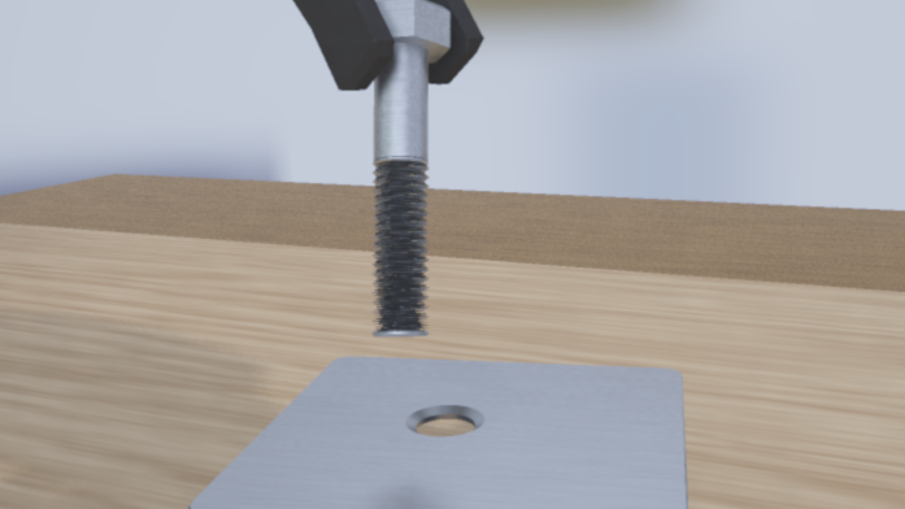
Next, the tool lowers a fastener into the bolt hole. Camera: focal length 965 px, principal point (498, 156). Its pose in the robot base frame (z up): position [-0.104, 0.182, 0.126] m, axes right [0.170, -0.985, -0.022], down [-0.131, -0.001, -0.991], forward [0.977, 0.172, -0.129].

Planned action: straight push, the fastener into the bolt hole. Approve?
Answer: Not yet. Swing the fastener's tail end 19.4° closer to the camera, pivoting on its tip. Move the fastener 9 mm right and 5 mm farther from the camera. Then guide it straight in.

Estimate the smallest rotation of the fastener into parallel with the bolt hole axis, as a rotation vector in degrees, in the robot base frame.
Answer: [3, -19, 0]

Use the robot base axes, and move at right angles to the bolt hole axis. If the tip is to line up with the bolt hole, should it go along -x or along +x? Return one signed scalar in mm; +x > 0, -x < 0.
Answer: 7

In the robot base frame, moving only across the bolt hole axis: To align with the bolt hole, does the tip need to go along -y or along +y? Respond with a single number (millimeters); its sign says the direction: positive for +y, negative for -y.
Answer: -7

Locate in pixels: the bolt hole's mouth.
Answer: (445, 420)

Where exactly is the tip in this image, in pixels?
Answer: (400, 336)

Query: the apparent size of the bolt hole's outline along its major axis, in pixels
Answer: 60 px

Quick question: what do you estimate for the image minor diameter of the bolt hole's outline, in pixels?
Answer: 24 px

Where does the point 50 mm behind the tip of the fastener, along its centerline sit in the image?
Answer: (401, 98)

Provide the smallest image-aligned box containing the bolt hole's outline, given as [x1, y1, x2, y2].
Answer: [415, 408, 475, 432]

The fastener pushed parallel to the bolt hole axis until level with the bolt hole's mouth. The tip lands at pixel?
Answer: (404, 431)

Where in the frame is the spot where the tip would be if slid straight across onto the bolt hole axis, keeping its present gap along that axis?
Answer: (442, 327)
